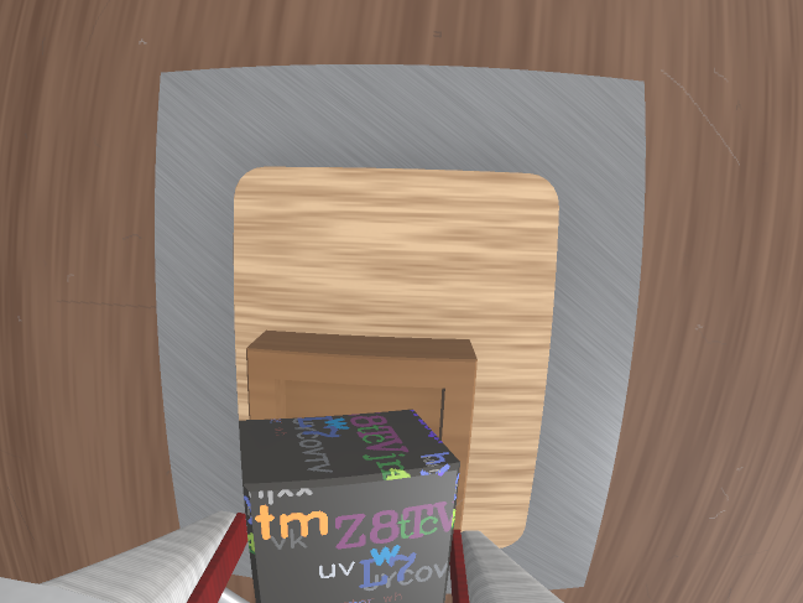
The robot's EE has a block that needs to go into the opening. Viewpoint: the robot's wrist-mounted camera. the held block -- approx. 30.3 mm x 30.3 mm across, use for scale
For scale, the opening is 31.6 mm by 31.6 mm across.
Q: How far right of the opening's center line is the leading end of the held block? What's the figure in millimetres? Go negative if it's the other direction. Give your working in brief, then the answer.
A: Leading end at [328, 488], opening at [357, 459]
Gap along the axis ≈ 7.8 mm
Pushed straight in, it lands at [334, 468]
Its miss has a component of 20.4 px left
Scale that way ≈ 5.18 px/mm
Offset = 20.4 / 5.18 = 3.9 mm
Answer: -3.9

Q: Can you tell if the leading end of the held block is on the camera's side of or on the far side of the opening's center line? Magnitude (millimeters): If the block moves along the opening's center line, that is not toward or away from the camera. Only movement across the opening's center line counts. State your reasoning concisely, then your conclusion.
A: Leading end at [328, 488], opening at [357, 459]
Gap along the axis ≈ 7.8 mm
Pushed straight in, it lands at [334, 468]
Its miss has a component of 13.7 px away from the camera
Scale that way ≈ 4.34 px/mm
Offset = 13.7 / 4.34 = 3.2 mm
Answer: far side, 3.2 mm

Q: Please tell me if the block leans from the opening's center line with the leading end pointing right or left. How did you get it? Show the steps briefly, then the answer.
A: Leading end at [328, 488]
20 mm back along its center line: [353, 554]
If it were straight, that would be at [307, 555]
The difference has a component of 44.1 px right
At about 6.78 px/mm, that's 44.1 / 6.78 = 6.5 mm
Its tail end leans asin(6.5 / 20) = 19° that way, so its leading end points left
Answer: left

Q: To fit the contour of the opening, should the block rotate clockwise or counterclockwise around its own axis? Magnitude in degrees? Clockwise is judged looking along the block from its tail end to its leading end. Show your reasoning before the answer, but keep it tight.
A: Across its leading end, its midline runs from [248, 493] to [403, 479]
Matched to the opening, that would run from [248, 493] to [403, 479]
So it's rolled about 0°
Answer: 0°

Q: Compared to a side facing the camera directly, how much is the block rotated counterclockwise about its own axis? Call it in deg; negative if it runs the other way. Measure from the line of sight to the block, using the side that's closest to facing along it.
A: -16
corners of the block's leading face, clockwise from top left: [243, 422], [407, 411], [400, 538], [254, 554]
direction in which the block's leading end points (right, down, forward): [-0.27, -0.08, 0.96]
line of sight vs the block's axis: 33°
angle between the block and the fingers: 19°
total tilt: 19°
